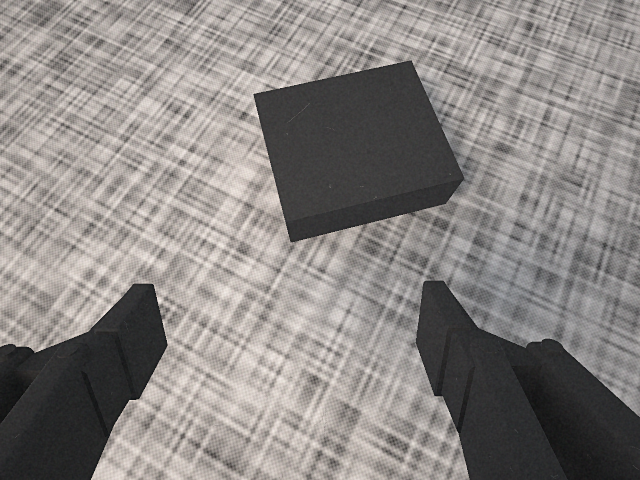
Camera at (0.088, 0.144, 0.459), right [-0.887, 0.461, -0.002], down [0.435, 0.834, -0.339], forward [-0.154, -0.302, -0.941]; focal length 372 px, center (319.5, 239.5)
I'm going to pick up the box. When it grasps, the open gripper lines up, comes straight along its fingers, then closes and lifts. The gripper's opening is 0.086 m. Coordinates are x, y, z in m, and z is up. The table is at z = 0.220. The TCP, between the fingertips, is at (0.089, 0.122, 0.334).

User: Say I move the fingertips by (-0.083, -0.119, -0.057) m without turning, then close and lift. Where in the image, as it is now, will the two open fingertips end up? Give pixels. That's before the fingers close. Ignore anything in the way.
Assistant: (263, 90) and (404, 89)

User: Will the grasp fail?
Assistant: Yes

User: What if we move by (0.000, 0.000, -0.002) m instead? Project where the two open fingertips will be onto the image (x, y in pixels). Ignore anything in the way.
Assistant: (164, 316) and (417, 314)

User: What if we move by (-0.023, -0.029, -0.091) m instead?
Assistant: (244, 277) and (388, 276)
